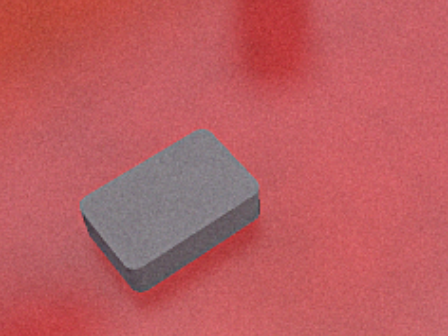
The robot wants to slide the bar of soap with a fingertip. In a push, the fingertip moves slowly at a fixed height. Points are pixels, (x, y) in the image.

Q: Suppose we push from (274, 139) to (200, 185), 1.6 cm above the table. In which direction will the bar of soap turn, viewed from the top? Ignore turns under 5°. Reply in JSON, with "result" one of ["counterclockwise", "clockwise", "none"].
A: {"result": "none"}
